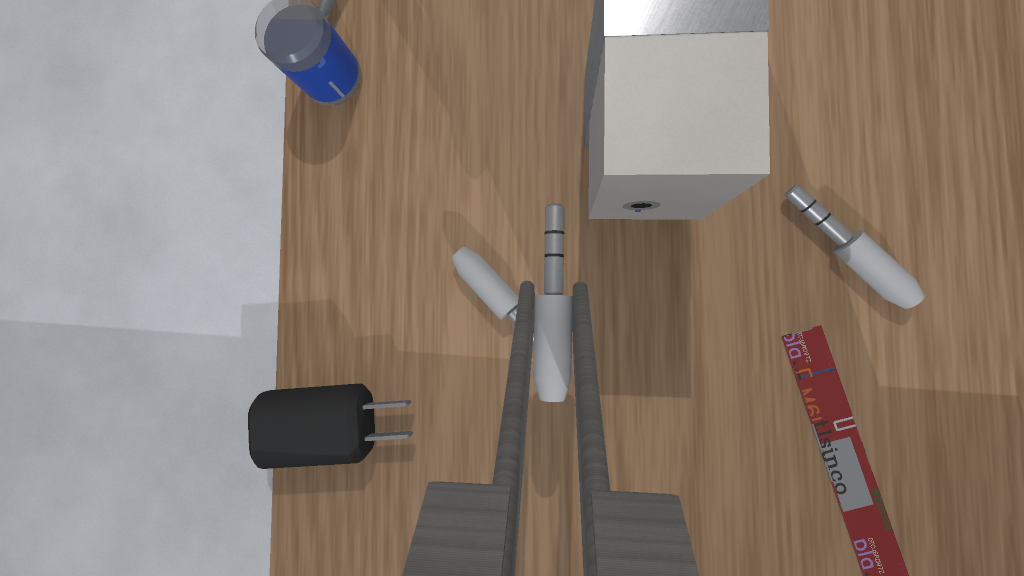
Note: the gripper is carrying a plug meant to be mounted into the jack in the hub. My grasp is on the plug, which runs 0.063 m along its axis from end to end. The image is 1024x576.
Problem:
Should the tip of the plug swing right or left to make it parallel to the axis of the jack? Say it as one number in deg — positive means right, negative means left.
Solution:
0
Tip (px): (554, 205)
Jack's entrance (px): (641, 205)
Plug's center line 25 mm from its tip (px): (553, 280)
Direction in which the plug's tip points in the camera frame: [0.02, -1.00, 0.07]
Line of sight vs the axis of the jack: 76°
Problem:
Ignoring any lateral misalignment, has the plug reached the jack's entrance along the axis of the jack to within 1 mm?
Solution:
Yes
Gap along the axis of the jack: 0.2 mm
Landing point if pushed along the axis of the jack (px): (554, 204)
